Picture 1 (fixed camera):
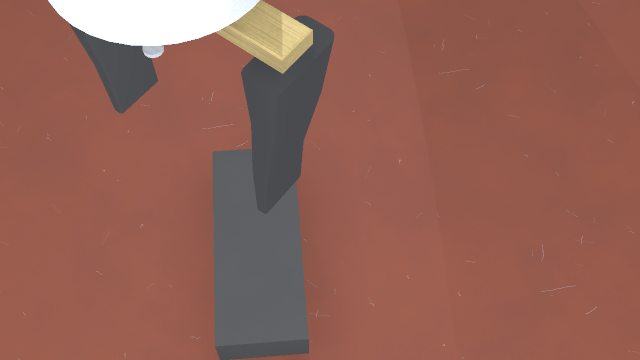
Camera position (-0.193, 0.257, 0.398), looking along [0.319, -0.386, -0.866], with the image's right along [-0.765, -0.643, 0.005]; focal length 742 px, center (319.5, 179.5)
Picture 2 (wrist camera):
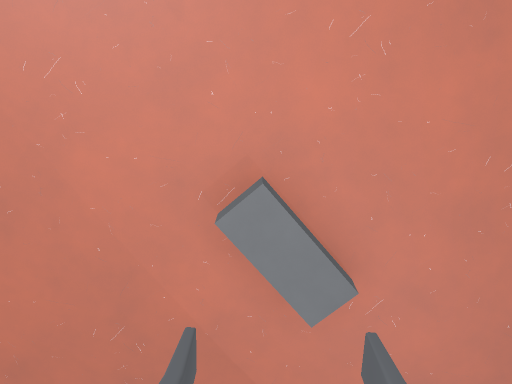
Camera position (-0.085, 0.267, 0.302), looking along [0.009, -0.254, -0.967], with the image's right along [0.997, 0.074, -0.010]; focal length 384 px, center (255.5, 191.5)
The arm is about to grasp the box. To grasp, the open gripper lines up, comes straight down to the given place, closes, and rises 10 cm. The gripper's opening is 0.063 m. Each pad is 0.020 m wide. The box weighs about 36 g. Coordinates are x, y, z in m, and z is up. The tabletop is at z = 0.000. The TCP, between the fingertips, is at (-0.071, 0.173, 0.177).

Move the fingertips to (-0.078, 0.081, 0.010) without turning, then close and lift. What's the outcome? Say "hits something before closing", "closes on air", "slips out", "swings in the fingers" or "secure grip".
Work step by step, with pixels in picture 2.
Open fingertips: (215, 314) and (289, 316)
Their height above the table: 0.010 m
Way in: clear.
Between the pads: nothing. They close 0.009 m to the side of it.
Answer: closes on air
